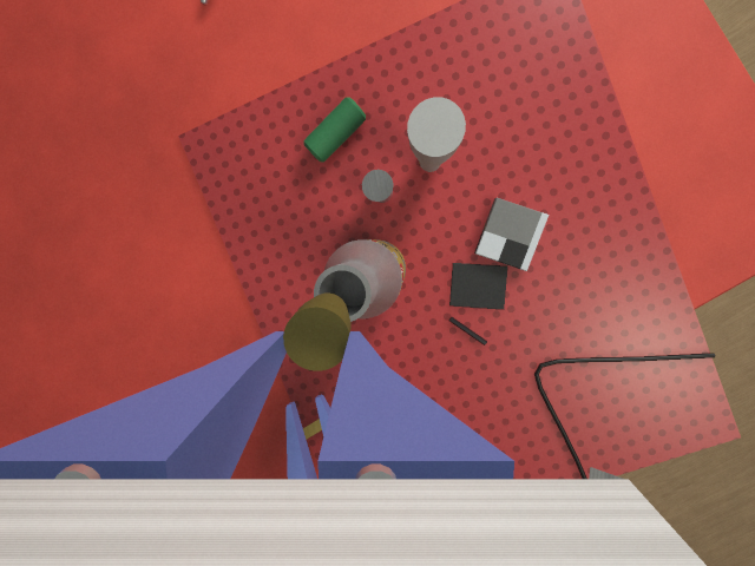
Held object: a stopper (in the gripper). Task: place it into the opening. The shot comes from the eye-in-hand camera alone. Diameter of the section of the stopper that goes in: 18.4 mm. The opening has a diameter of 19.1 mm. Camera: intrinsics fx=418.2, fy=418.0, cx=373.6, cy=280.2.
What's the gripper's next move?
Tilt the stopper's tail end 6° to the left and 6° toward the top of the picture, pivoting on its leading end. Shift the stopper 2.0 mm to the right and 4.4 mm toward the top of the picture. Then guide it straight in.
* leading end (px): (327, 312)
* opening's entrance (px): (342, 294)
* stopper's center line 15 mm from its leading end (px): (322, 324)
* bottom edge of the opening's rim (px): (342, 317)
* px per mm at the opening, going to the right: 2.4
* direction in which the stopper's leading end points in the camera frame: [0.00, -0.19, 0.98]
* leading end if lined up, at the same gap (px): (333, 300)
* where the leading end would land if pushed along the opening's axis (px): (337, 304)
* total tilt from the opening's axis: 8°
